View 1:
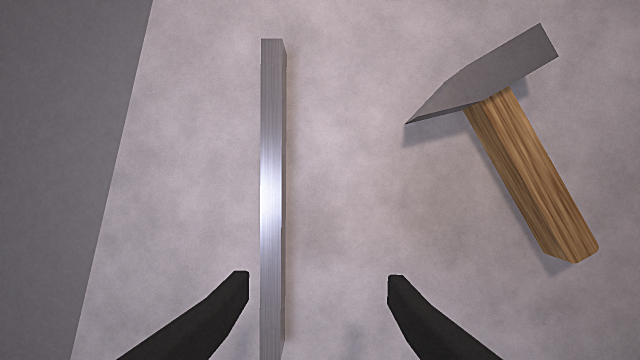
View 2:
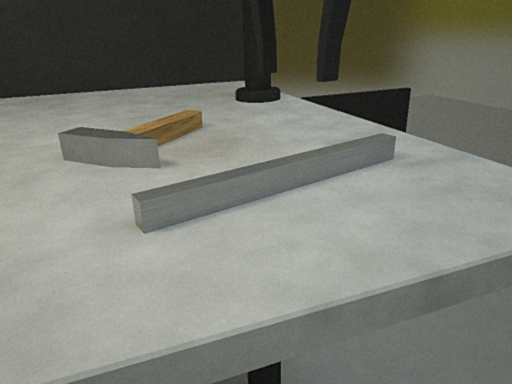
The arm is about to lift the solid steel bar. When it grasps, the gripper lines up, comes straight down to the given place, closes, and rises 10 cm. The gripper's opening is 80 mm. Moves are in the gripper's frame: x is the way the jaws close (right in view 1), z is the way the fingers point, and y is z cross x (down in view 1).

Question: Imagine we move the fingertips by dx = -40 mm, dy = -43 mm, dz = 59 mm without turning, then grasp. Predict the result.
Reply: The fingers miss it, and close on air.

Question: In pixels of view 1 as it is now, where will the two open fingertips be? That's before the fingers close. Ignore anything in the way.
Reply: [223, 200] and [319, 202]

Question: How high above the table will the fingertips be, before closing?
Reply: 31 mm

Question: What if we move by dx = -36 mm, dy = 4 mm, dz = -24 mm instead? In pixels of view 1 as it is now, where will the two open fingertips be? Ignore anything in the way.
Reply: [157, 317] and [324, 322]

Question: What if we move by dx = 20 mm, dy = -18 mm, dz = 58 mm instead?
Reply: [295, 231] and [391, 234]
